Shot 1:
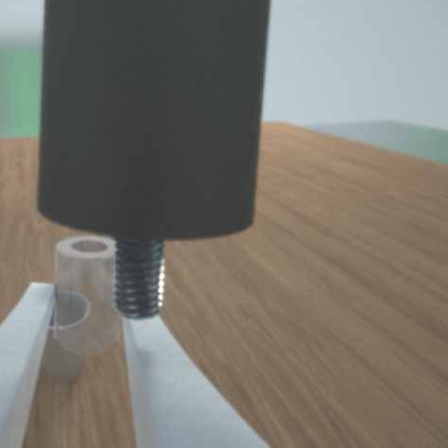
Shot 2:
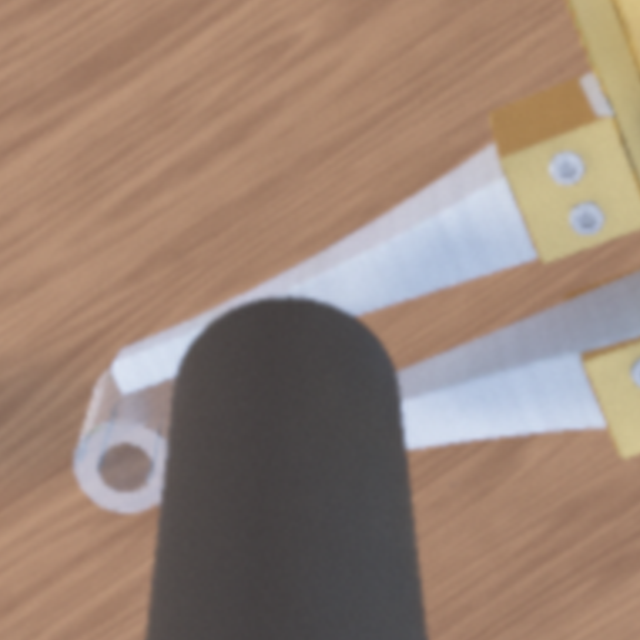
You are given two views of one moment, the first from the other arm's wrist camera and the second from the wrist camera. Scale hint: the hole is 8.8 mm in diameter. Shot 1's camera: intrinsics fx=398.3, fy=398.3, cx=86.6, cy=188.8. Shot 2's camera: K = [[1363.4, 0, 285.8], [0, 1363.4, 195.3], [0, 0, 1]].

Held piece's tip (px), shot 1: (136, 308)
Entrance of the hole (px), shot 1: (89, 246)
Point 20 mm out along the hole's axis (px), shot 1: (91, 163)
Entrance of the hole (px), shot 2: (125, 467)
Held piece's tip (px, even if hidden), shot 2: (286, 352)
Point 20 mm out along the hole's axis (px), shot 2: (110, 537)
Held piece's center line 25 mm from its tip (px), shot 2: (286, 429)
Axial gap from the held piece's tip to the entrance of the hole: 0.5 mm
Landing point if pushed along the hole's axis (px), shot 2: (286, 350)
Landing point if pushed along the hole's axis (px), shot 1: (135, 311)

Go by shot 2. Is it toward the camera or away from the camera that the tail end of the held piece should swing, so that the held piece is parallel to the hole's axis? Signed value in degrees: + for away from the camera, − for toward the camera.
0

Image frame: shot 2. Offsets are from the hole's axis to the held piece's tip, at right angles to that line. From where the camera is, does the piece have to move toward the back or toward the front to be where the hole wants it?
back
